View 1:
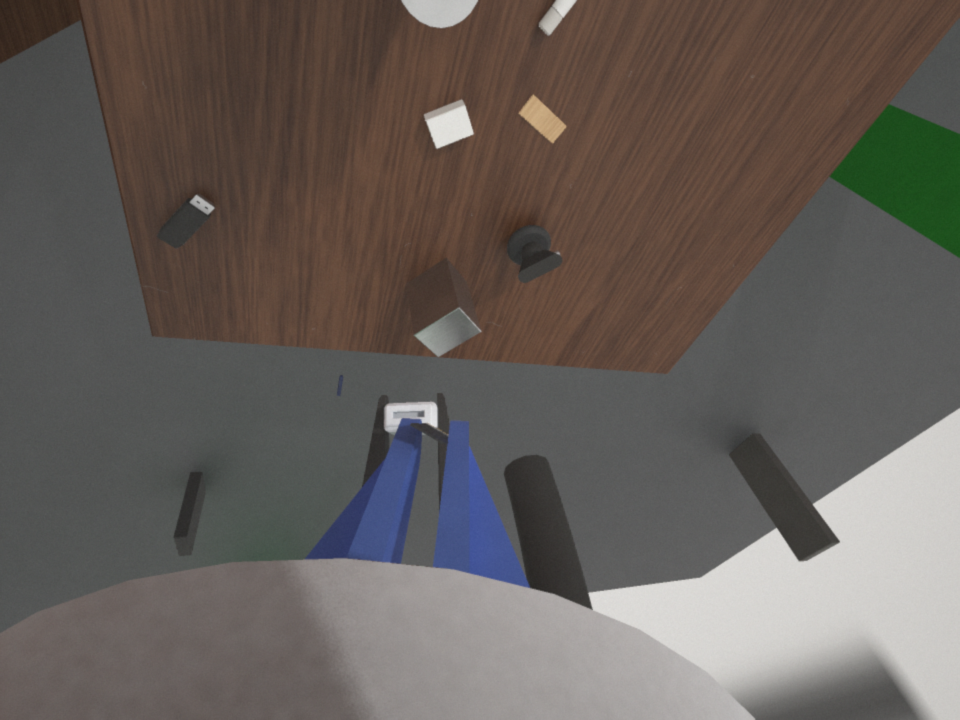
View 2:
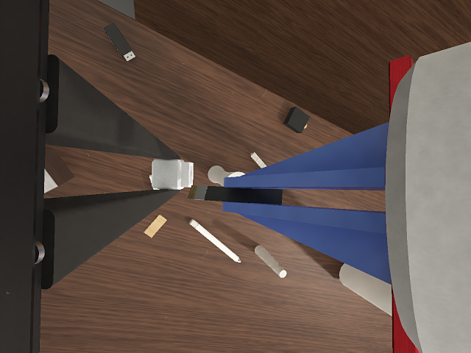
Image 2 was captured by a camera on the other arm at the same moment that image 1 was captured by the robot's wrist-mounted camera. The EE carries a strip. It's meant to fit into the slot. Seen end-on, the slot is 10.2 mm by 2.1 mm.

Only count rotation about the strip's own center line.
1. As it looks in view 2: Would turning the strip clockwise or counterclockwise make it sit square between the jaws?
counterclockwise
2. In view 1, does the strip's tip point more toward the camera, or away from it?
away
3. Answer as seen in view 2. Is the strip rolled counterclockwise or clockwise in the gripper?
clockwise
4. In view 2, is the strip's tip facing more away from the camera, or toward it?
away
